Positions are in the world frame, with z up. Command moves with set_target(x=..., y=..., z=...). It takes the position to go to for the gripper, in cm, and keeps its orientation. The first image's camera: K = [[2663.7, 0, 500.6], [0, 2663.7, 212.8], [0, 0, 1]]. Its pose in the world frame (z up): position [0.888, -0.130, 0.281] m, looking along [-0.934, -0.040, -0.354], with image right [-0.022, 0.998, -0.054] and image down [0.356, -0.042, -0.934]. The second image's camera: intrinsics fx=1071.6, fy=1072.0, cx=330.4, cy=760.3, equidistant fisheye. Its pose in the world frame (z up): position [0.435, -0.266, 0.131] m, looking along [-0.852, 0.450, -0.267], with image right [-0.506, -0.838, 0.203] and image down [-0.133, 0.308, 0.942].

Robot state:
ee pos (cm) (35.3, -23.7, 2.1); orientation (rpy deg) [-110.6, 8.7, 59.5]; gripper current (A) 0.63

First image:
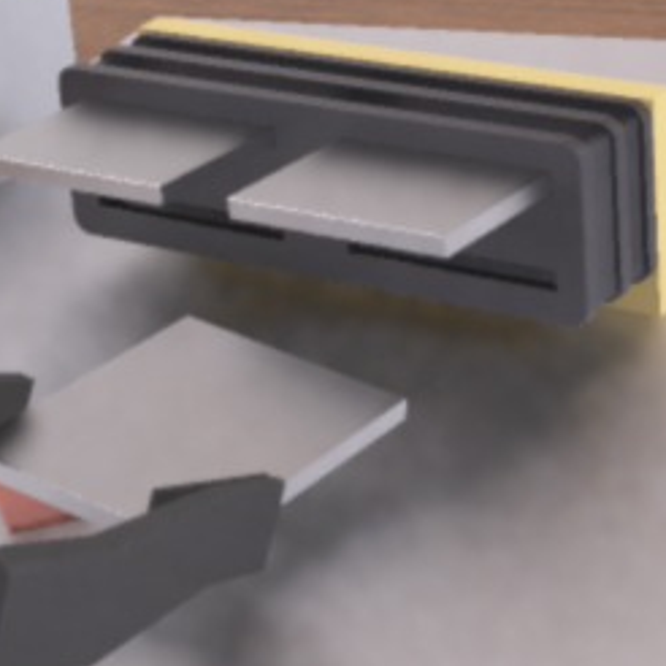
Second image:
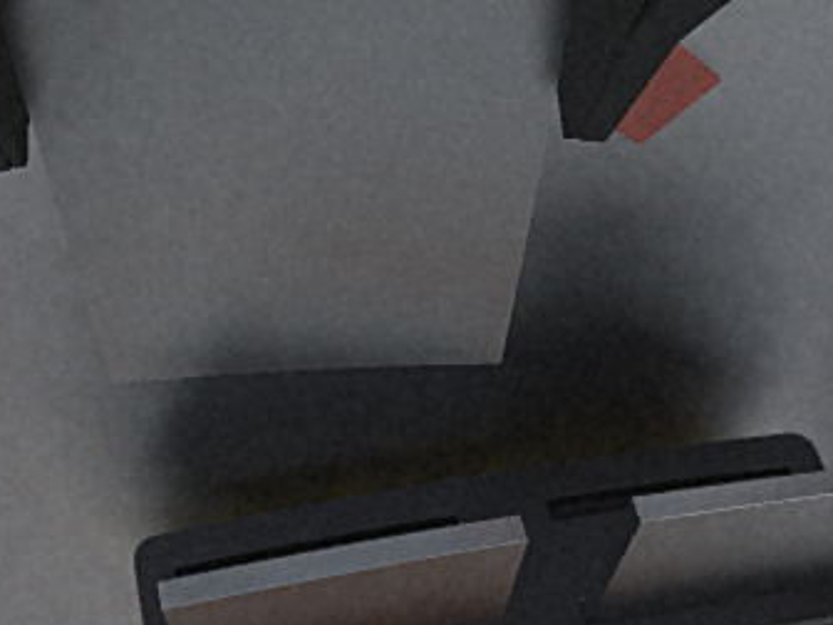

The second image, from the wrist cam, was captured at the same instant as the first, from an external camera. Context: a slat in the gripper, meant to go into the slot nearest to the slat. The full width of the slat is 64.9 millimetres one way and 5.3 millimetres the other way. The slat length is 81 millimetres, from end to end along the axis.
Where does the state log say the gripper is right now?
(35.3, -23.7, 2.1)

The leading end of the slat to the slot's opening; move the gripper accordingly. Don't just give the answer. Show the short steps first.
Now at (35.3, -23.7, 2.1)
Move by (-6.1, 3.5, 0.1)
x: 35.3 - 6.1 = 29.2
y: -23.7 + 3.5 = -20.2
z: 2.1 + 0.1 = 2.2
=> set_target(x=29.2, y=-20.2, z=2.2)
